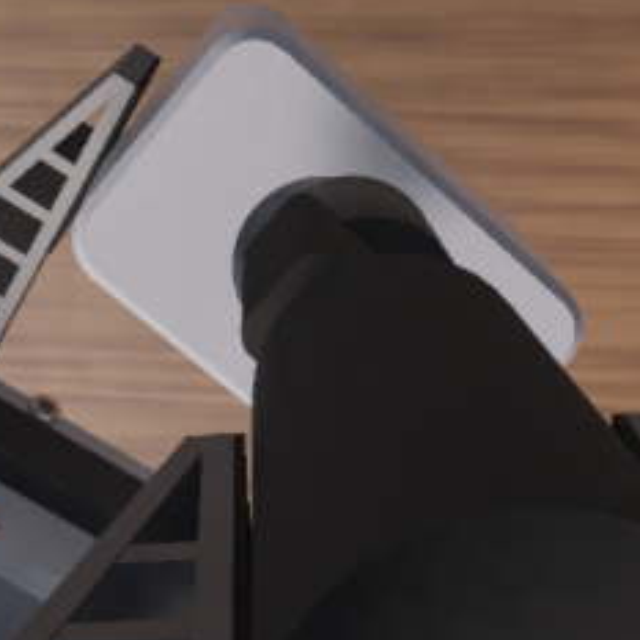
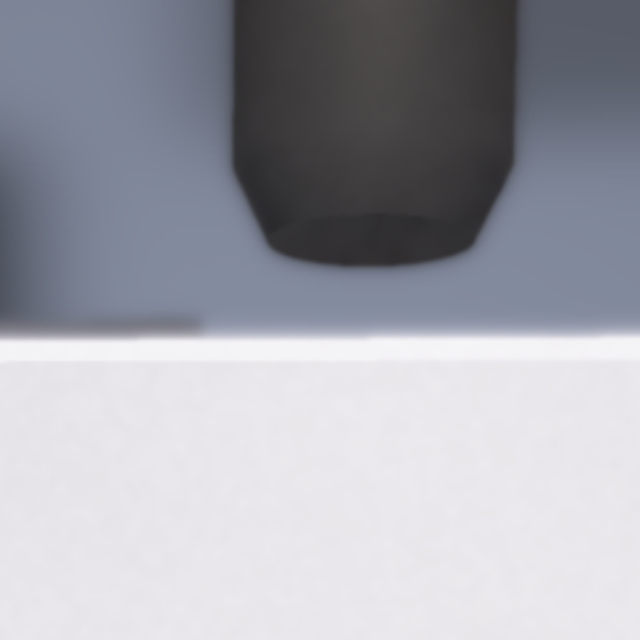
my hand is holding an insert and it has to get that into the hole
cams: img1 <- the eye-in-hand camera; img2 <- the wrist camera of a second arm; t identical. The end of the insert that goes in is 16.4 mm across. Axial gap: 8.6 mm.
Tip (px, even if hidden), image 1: (346, 253)
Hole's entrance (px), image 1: (322, 266)
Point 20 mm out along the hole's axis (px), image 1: (334, 323)
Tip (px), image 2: (370, 243)
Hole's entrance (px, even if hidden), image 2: (380, 385)
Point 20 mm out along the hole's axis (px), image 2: (389, 10)
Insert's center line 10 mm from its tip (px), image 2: (373, 65)
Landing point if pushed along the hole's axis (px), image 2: (367, 394)
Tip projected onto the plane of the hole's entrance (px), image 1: (340, 232)
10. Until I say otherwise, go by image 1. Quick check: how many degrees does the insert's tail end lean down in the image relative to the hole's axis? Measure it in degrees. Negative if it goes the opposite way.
-1
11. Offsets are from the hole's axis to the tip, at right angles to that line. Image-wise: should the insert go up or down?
Down
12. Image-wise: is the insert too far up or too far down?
Too far up
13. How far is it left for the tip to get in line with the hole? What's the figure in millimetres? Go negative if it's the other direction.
2
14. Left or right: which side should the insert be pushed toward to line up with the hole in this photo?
left
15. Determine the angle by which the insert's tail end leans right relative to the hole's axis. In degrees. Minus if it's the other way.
0
